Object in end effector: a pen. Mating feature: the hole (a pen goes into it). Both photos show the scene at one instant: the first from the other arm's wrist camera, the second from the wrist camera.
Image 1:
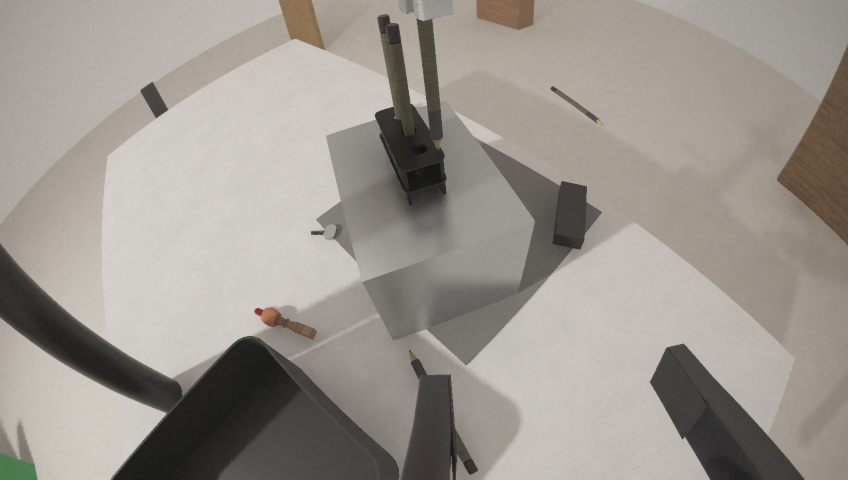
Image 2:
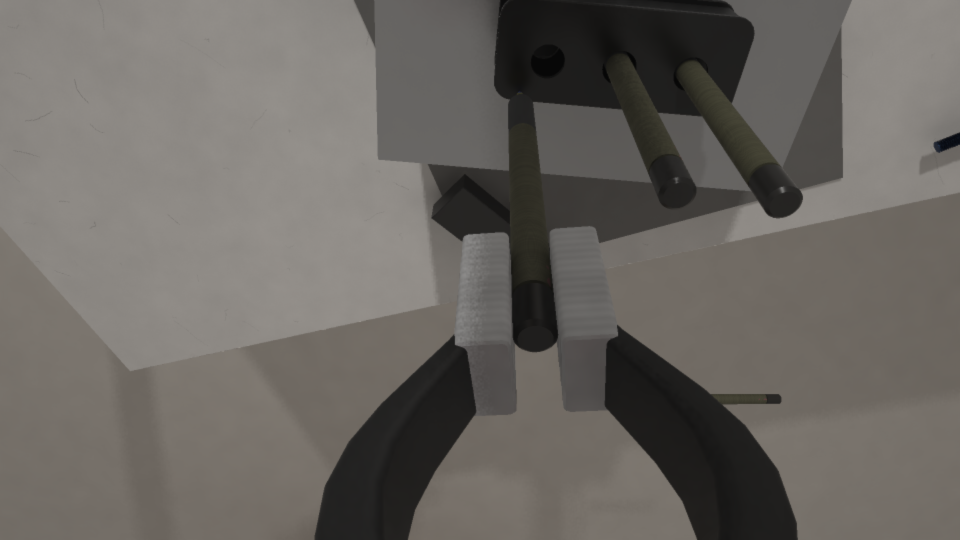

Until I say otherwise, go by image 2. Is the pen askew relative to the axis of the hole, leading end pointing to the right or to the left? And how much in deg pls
0°
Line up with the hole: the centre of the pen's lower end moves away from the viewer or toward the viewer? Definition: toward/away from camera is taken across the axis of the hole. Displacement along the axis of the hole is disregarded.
toward
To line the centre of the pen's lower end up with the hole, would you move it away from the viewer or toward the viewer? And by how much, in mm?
toward, 9.6 mm
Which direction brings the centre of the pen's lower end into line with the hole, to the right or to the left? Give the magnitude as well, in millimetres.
right, 11.6 mm
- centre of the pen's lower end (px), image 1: [438, 150]
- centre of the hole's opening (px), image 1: [419, 149]
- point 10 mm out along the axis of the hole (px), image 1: [417, 138]
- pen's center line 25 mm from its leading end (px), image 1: [435, 124]
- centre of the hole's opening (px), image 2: [547, 61]
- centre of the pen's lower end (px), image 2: [519, 92]
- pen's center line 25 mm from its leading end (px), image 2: [521, 119]
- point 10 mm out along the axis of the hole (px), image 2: [549, 70]
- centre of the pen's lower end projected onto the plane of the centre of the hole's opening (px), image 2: [519, 92]
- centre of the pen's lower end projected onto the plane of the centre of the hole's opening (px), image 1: [438, 151]
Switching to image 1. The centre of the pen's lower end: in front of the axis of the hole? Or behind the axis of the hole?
in front
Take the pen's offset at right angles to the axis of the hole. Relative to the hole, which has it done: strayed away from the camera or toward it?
toward
